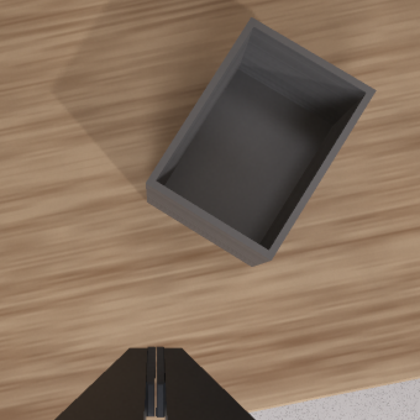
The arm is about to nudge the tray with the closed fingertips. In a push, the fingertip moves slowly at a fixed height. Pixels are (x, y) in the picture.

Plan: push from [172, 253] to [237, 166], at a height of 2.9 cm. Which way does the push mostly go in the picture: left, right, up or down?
up

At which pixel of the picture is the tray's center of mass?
[249, 154]

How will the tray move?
It slides along with almost no turn.
